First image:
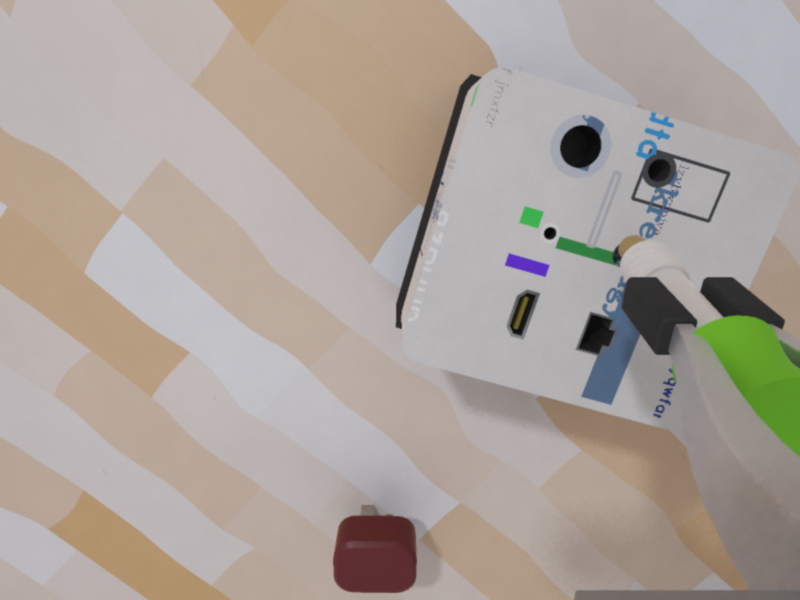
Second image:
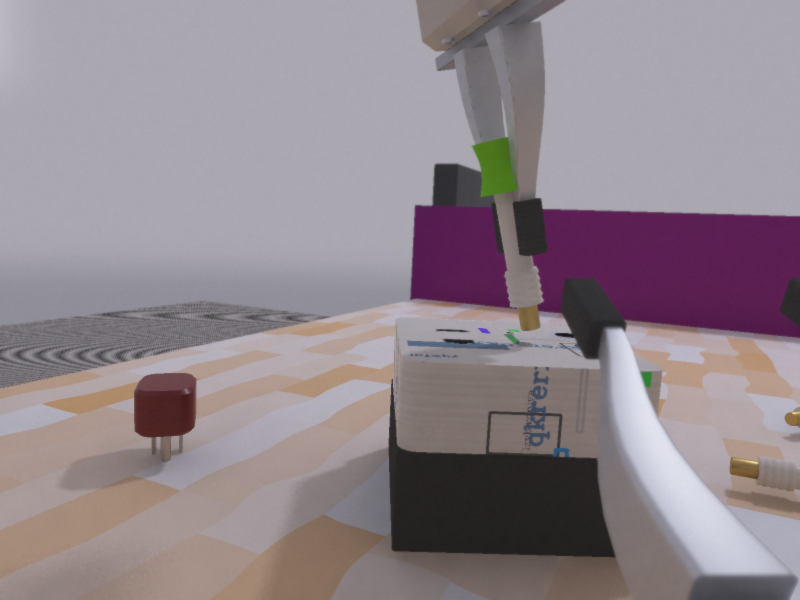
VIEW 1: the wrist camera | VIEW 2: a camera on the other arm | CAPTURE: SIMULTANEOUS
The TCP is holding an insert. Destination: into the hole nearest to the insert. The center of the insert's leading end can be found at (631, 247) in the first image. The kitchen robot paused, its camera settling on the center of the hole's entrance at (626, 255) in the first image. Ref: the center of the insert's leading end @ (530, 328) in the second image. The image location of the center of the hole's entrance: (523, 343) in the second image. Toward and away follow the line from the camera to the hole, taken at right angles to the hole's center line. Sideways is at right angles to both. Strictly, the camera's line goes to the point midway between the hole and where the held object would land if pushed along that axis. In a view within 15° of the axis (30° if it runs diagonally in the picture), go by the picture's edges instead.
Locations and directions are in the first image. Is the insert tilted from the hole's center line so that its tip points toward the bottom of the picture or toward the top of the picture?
Up
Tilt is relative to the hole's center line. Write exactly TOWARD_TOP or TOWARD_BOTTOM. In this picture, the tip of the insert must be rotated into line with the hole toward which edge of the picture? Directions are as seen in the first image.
TOWARD_BOTTOM
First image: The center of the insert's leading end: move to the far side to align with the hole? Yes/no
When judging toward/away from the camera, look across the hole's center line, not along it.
Yes
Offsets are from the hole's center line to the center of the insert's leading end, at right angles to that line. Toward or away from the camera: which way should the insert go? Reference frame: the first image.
Away from the camera
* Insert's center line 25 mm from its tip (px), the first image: (663, 285)
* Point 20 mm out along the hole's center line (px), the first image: (653, 267)
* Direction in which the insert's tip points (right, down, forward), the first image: [0.02, -0.49, 0.87]
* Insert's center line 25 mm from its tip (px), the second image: (521, 271)
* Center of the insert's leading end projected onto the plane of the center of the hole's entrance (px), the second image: (529, 343)
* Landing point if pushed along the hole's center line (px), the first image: (623, 243)
